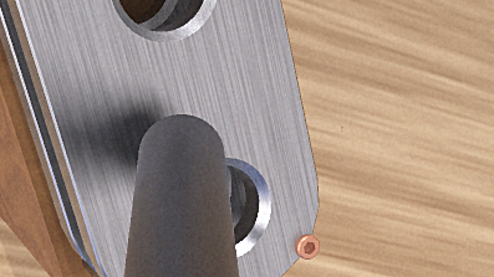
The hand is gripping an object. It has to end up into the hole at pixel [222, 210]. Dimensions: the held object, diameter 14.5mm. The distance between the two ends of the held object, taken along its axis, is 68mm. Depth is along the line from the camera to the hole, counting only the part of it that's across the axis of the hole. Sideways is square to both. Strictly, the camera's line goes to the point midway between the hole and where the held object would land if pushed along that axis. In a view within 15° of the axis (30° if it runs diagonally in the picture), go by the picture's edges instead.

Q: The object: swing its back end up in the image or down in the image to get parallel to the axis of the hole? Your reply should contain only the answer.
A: up
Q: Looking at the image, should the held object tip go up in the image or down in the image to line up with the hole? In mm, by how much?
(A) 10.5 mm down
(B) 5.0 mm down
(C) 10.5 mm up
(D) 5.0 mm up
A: B
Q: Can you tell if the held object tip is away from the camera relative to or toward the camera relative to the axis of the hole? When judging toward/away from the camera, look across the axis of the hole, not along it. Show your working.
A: Tip at (181, 156), hole at (222, 210)
Gap along the axis ≈ 9.5 mm
Pushed straight in, it lands at (162, 146)
Its miss has a component of 83.0 px toward the camera
Scale that way ≈ 5.04 px/mm
Offset = 83.0 / 5.04 = 16.5 mm
So: toward
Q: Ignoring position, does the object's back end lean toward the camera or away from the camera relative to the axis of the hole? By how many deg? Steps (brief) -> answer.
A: Tip at (181, 156)
30 mm back along its center line: (181, 224)
If it were straight, that would be at (255, 193)
The difference has a component of 43.5 px toward the camera
At about 6.32 px/mm, that's 43.5 / 6.32 = 6.9 mm
Its back end leans asin(6.9 / 30) = 13° that way, so its tip points away from the camera
So: toward, 13°
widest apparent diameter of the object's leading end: 86 px
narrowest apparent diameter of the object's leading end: 81 px
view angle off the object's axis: 19°
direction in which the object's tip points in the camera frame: [0.00, -0.45, 0.89]
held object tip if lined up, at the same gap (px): (243, 222)
